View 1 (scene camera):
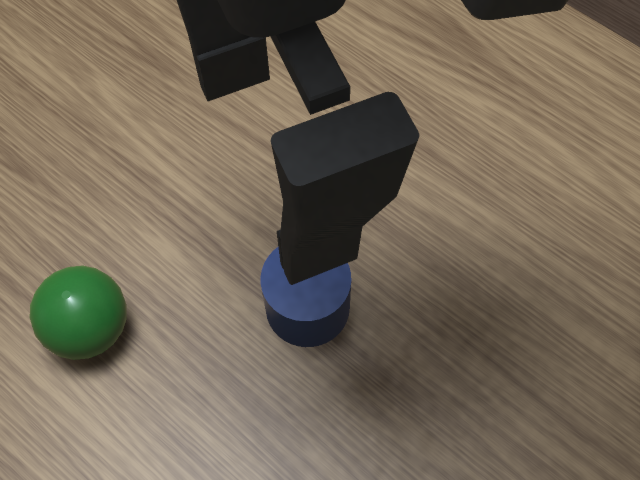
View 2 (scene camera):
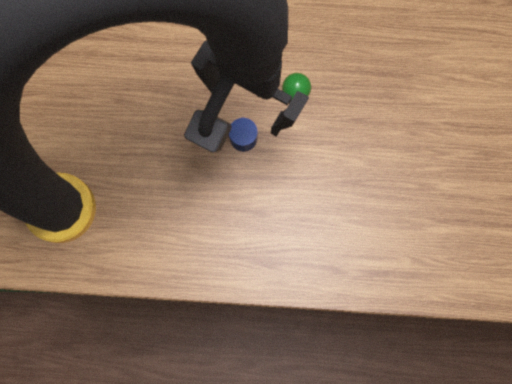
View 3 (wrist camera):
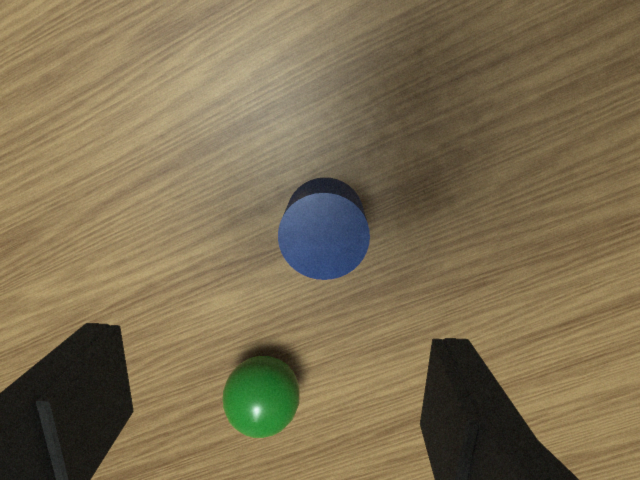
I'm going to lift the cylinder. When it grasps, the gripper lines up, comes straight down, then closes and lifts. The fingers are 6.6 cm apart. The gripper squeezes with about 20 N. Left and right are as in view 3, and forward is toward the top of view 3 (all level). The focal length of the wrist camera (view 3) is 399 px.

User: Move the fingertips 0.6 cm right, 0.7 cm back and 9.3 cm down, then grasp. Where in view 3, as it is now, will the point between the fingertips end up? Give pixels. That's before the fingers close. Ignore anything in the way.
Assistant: [317, 253]

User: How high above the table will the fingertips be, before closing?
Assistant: 1.8 cm

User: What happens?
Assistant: It's held firmly, and lifts cleanly.

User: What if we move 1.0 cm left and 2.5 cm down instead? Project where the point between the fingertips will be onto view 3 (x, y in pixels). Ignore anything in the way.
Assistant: [251, 317]

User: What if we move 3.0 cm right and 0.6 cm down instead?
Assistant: [407, 361]

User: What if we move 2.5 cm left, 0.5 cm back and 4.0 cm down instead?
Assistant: [214, 304]

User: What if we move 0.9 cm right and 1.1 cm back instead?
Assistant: [317, 417]

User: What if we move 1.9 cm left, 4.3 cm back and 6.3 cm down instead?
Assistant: [253, 361]

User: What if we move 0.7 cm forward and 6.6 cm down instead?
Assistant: [297, 245]

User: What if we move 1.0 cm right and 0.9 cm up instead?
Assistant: [319, 405]
